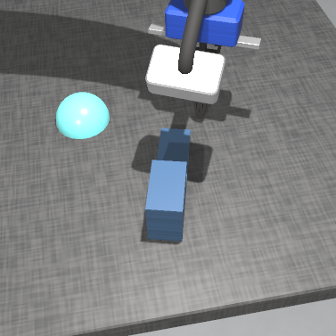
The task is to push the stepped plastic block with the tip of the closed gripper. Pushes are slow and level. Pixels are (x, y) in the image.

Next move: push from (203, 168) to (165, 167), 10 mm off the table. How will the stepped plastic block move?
It slides, and turns counterclockwise by about 25° (seen from above).
